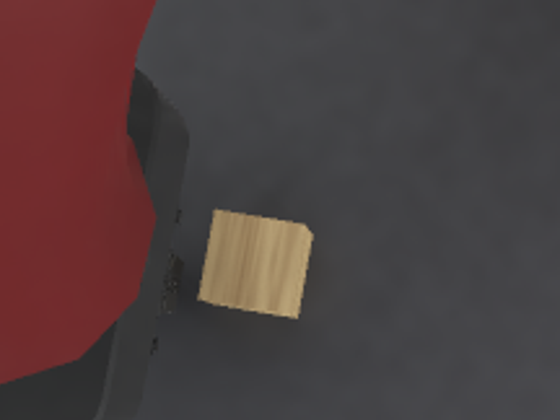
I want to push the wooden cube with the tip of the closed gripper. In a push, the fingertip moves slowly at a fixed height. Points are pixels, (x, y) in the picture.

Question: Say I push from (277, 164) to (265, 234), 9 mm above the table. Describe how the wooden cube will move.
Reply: It slides along with almost no turn.
